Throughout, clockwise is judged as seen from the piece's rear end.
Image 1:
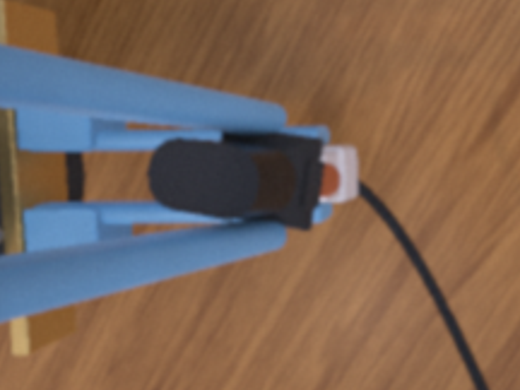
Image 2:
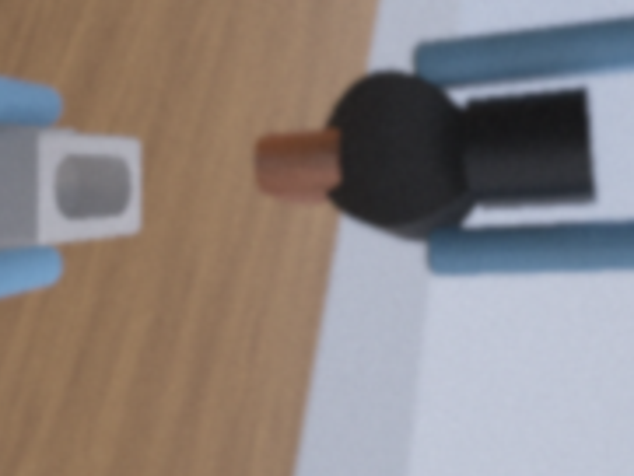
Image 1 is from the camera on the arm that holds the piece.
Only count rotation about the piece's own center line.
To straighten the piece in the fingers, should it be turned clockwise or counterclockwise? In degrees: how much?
counterclockwise, 8°

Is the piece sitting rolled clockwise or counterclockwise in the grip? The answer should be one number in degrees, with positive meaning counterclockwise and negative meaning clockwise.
-8
